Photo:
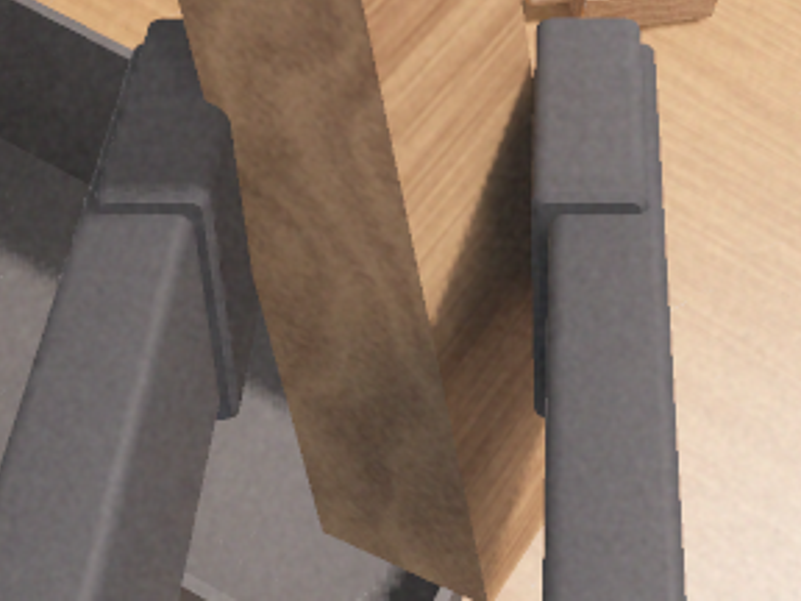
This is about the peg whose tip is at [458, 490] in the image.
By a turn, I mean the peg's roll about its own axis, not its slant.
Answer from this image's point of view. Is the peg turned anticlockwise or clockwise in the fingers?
Clockwise

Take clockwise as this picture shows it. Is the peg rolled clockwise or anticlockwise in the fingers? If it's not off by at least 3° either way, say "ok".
Clockwise

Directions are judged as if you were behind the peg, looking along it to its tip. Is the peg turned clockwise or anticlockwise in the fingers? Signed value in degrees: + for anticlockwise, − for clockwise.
-29.7

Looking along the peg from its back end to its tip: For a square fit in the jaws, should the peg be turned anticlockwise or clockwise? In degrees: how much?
29.7° anticlockwise
